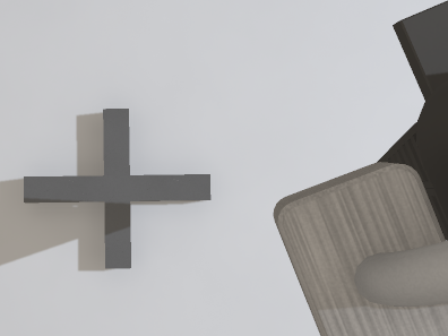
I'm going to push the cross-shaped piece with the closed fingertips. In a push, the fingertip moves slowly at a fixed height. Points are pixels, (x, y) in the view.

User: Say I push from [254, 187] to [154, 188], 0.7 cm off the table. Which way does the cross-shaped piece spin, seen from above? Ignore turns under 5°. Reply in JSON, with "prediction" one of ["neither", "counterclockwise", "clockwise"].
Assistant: {"prediction": "neither"}
